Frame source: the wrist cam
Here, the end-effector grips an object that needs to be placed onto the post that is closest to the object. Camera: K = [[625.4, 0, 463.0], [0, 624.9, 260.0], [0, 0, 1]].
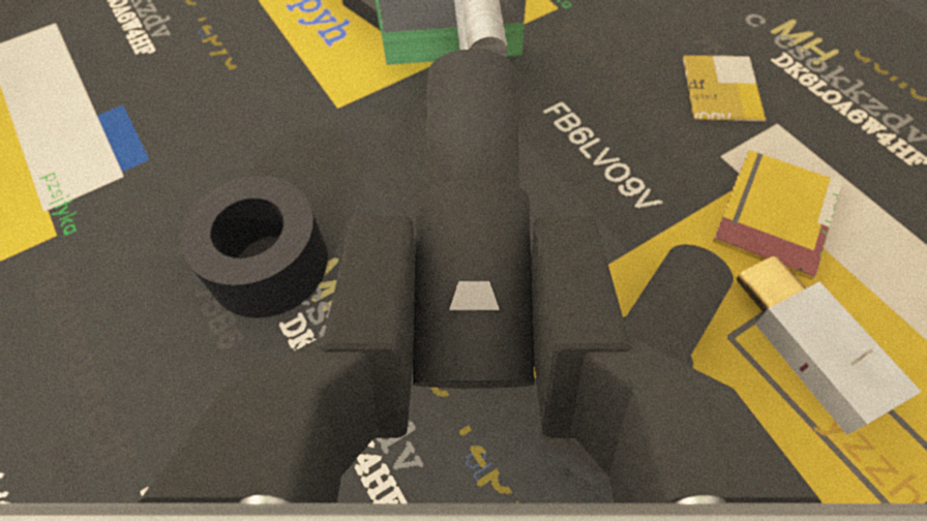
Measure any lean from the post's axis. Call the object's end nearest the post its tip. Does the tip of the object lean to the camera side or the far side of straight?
It leans to the camera side, by 16°.
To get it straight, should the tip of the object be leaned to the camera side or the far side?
Lean it 16° to the far side.
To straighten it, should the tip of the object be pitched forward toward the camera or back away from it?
The tip should be pitched back away from the camera.
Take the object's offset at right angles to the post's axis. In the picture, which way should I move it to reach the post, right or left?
right
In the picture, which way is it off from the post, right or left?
left
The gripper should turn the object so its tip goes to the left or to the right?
So the tip goes to the left.
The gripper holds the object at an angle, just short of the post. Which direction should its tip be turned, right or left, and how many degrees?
Left, 6 degrees
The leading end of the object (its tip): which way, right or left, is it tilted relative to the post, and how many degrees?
Right, 6°
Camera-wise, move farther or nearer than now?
Farther
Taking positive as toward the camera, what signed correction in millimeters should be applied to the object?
-2 mm
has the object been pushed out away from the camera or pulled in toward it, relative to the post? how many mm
pulled in toward the camera, 2 mm
